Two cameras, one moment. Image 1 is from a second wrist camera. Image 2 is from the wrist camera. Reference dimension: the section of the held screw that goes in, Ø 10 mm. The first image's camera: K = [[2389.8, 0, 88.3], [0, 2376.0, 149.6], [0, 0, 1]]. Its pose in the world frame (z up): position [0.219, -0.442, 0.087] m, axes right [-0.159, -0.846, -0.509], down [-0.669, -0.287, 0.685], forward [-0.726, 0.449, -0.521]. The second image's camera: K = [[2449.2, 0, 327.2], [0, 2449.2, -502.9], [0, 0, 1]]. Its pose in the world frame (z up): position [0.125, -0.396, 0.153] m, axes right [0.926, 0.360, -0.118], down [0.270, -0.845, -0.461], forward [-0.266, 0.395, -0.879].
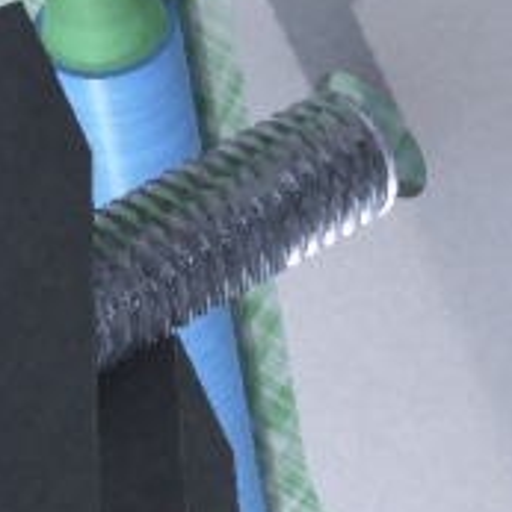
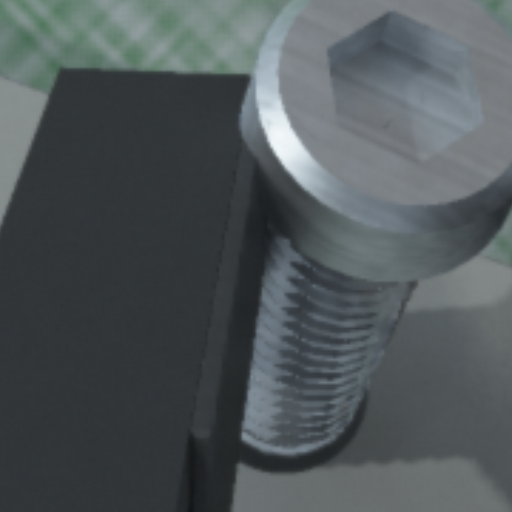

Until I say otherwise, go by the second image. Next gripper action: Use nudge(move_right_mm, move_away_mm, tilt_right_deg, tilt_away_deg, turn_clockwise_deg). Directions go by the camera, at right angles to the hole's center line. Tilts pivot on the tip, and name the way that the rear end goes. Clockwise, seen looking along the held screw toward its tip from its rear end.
nudge(0.0, 0.2, -11, 1, 0)
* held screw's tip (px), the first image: [353, 151]
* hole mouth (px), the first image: [369, 135]
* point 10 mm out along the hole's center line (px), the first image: [267, 218]
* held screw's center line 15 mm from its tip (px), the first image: [184, 243]
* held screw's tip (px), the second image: [283, 381]
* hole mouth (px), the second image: [284, 390]
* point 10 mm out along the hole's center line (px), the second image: [281, 319]
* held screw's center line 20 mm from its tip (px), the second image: [343, 235]
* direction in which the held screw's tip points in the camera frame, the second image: [-0.18, 0.67, 0.71]
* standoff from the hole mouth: 0.0019 m
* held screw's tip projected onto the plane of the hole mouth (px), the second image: [283, 393]
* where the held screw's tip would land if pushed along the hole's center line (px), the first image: [372, 136]
